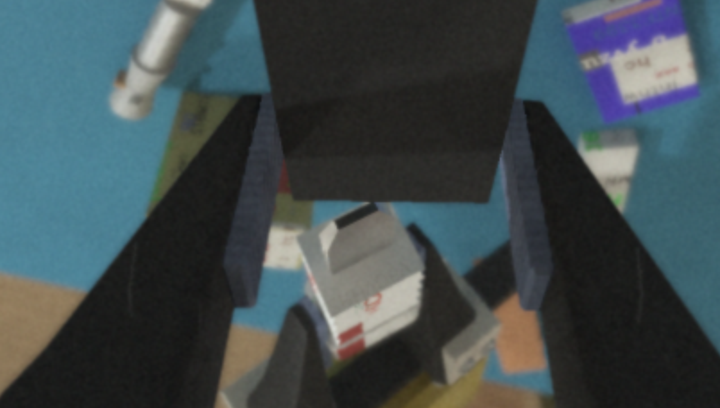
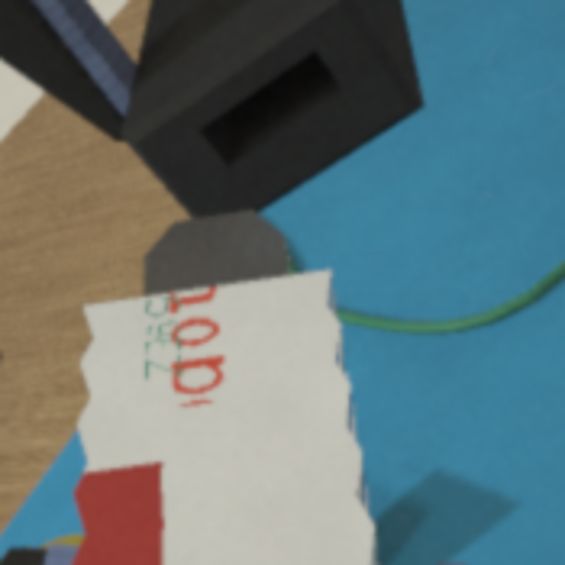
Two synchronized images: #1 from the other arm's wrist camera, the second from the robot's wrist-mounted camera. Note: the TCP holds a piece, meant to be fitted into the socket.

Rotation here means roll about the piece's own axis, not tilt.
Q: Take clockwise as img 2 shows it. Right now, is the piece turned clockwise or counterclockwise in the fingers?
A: Counterclockwise
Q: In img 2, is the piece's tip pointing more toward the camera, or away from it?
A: Away
